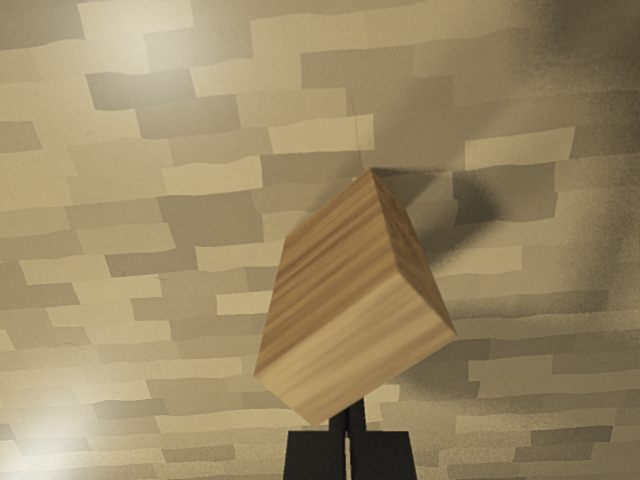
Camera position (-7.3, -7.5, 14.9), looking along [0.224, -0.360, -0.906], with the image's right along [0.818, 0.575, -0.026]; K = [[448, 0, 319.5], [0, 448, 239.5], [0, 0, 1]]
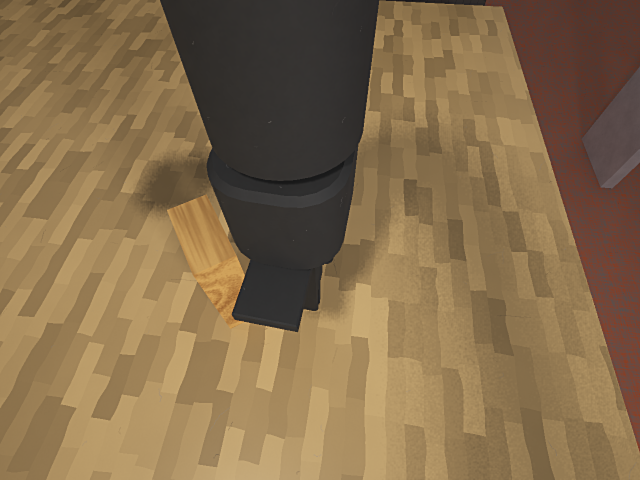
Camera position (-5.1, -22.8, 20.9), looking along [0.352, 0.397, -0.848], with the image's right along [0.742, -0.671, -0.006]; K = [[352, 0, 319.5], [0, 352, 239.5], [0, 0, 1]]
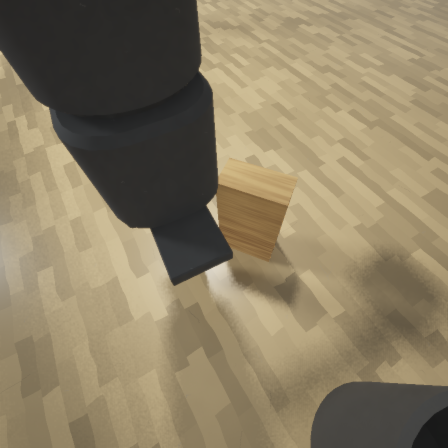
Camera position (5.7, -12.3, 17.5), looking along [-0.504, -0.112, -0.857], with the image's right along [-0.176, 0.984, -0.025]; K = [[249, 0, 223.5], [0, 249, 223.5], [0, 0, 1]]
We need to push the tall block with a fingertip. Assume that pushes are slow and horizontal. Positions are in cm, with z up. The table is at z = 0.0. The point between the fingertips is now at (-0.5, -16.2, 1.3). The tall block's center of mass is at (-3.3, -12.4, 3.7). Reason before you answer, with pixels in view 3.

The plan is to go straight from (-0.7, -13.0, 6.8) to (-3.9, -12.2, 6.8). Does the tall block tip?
Center of mass: (251, 216)
Path: (237, 224) to (259, 177)
The push is 6.8 cm up, and the edge of the base is 1.0 cm past the center of mass.
Tipping takes table friction over about 0.1, and most tables have more.
Answer: Yes.
